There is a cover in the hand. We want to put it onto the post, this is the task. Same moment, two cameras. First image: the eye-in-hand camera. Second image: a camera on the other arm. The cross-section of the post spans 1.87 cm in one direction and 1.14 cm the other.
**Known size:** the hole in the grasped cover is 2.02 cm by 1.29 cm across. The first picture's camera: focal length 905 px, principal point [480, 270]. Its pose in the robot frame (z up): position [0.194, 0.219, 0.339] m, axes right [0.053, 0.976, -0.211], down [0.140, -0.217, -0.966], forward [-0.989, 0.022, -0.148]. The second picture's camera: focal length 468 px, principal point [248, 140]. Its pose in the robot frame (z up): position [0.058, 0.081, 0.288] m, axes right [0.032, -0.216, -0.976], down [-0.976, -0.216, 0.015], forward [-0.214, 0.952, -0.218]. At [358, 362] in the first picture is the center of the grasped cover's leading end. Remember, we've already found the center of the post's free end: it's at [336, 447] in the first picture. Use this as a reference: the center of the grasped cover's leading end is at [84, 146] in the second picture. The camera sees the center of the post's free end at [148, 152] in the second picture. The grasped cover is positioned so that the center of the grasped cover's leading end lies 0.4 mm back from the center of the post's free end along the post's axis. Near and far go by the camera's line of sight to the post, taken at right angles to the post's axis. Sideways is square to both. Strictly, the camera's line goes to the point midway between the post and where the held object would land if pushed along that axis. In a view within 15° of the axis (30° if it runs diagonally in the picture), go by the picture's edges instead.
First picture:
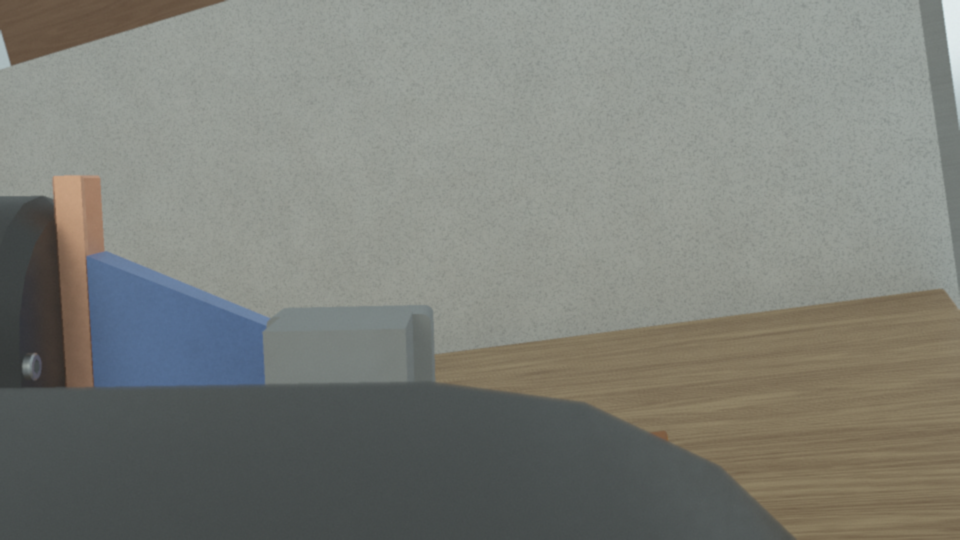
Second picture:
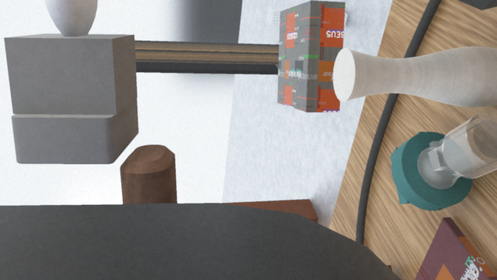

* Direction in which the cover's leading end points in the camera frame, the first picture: [-0.01, -0.12, 0.99]
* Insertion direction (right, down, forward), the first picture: [-0.01, -0.10, 0.99]
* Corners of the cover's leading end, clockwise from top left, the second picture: [13, 164], [61, 132], [140, 132], [113, 164]
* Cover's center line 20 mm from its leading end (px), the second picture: [78, 63]
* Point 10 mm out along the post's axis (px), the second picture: [145, 110]
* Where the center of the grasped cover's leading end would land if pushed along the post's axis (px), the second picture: [84, 148]
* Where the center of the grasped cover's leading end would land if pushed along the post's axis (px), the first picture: [358, 361]
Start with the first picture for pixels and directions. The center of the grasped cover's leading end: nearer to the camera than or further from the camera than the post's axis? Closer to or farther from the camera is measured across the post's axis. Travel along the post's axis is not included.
Nearer
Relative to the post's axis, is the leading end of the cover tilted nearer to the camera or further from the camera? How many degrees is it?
Nearer, 1 deg
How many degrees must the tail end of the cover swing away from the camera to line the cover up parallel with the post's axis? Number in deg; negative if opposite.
-1
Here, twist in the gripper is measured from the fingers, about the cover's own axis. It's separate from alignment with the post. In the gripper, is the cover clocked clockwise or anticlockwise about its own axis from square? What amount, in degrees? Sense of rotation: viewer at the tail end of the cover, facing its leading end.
0 deg
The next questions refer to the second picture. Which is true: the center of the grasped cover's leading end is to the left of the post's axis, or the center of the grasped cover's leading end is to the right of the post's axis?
Left
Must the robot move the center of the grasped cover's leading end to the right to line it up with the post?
Yes
